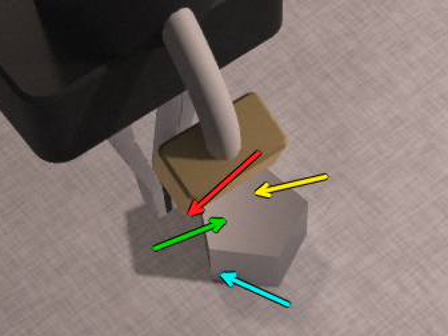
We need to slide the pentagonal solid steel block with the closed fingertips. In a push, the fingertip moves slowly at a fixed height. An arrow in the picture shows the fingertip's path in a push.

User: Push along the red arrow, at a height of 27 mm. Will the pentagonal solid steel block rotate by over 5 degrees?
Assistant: Yes.
